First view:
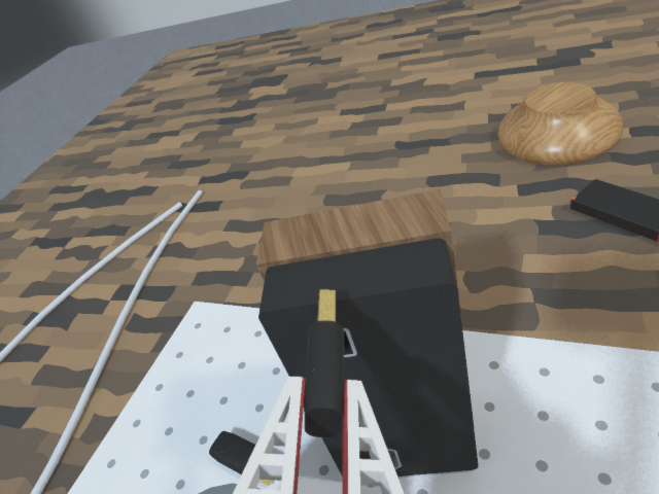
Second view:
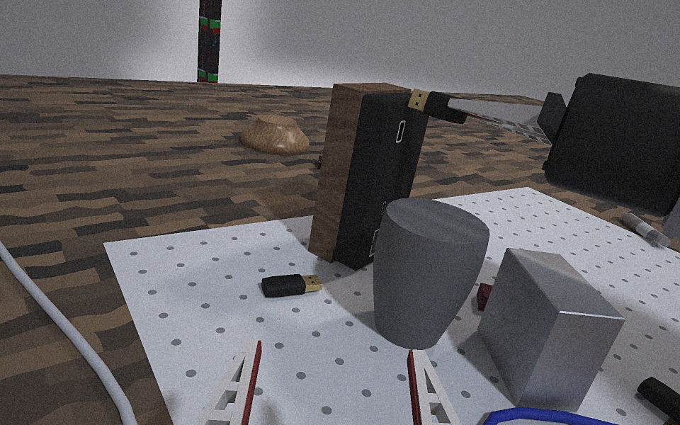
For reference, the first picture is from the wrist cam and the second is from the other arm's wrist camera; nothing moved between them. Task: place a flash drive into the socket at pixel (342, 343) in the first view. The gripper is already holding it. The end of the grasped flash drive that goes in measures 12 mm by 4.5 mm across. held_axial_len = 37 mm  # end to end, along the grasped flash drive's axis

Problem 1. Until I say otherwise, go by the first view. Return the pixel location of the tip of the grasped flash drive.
(326, 303)
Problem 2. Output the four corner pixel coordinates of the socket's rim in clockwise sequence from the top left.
(330, 332), (345, 330), (353, 353), (339, 355)
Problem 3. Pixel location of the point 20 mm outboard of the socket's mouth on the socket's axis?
(342, 399)
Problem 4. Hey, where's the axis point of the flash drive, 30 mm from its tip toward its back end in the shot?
(323, 396)
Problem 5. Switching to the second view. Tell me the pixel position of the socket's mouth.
(400, 131)
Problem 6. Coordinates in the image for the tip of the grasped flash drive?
(411, 98)
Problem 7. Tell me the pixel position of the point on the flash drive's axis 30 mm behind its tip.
(455, 110)
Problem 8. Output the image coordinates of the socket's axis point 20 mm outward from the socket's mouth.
(427, 140)
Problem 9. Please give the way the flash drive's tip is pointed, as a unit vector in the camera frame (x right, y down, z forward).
[-0.78, -0.37, 0.50]
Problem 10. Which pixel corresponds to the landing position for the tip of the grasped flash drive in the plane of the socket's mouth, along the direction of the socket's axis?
(408, 97)
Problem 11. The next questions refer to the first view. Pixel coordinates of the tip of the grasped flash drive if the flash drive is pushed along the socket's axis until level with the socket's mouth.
(326, 297)
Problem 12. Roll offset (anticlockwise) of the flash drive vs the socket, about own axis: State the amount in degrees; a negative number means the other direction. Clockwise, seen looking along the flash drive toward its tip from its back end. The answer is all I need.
-17.6
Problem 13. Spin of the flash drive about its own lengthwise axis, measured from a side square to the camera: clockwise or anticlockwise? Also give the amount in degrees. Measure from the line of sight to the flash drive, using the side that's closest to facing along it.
clockwise, 2.1°
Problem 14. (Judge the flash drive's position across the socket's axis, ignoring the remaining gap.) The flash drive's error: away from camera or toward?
Toward the camera.
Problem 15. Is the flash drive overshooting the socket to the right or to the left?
left
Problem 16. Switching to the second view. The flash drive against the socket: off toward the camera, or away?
toward the camera
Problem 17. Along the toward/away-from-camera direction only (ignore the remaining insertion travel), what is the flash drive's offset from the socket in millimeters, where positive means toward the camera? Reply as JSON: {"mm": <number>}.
{"mm": 3.8}
